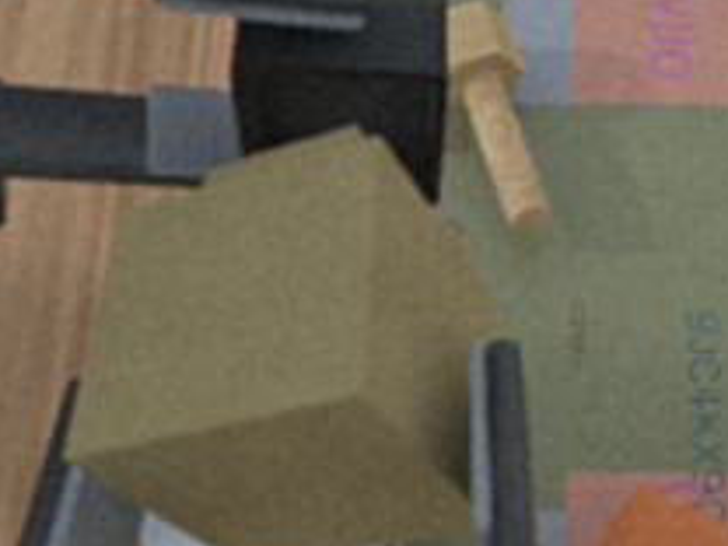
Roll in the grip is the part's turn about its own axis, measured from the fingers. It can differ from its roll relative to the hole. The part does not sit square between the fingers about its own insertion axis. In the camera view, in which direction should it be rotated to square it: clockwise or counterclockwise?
Clockwise

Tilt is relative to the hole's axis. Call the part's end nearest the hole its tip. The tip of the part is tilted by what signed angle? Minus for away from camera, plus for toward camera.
-2°

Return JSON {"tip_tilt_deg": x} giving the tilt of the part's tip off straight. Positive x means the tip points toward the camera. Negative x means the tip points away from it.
{"tip_tilt_deg": -2}

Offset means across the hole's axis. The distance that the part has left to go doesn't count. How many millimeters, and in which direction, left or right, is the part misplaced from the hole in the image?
2.3 mm, left

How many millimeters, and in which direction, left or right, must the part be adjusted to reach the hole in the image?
2.3 mm, right

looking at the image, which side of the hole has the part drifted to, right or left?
left

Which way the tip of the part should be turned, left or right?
It should be turned to the left.

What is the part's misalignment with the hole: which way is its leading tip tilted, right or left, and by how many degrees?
Right, 2 degrees

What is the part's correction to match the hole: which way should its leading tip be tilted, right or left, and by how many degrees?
Left, 2 degrees

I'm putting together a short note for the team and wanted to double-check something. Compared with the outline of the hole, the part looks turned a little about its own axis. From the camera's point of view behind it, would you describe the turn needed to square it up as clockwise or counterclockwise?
Clockwise

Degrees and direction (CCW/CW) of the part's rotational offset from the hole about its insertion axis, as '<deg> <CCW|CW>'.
28 CCW
